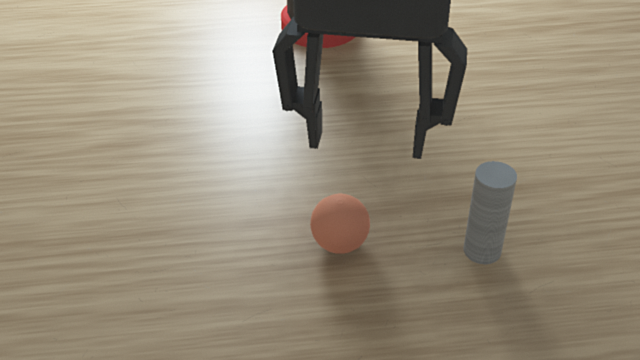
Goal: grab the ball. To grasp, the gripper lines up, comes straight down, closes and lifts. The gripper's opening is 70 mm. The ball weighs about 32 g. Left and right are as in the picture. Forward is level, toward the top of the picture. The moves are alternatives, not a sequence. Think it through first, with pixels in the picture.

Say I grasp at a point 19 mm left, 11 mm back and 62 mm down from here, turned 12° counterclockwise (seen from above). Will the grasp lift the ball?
Open fingertips: (296, 217) and (385, 213)
Their height above the table: 26 mm
Way in: clear.
The fingers overlap it by 21 mm from their tips.
Width at the pads: 46 mm
Once gripped, the pads press on it about 10° from head-on.
Weight: about 32 g
Center of mass: (340, 223), 6 mm horizontally from the middle of where it's gripped
The pads can hold that.
Answer: Yes

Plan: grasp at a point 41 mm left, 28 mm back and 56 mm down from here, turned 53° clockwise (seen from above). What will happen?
Open fingertips: (293, 197) and (335, 254)
Their height above the table: 32 mm
Way in: clear.
The fingers overlap it by 11 mm from their tips.
They meet a corner or a slope.
That's too steep for friction to hold.
Answer: It slips out of the fingers as they lift.

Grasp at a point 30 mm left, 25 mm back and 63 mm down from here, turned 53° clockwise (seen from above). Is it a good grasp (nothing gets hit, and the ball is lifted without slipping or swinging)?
Open fingertips: (306, 201) and (349, 257)
Their height above the table: 25 mm
Way in: clear.
The fingers overlap it by 22 mm from their tips.
Width at the pads: 46 mm
Once gripped, the pads press on it about 15° from head-on.
Weight: about 32 g
Center of mass: (340, 223), 12 mm horizontally from the middle of where it's gripped
The pads can hold that.
Answer: Yes
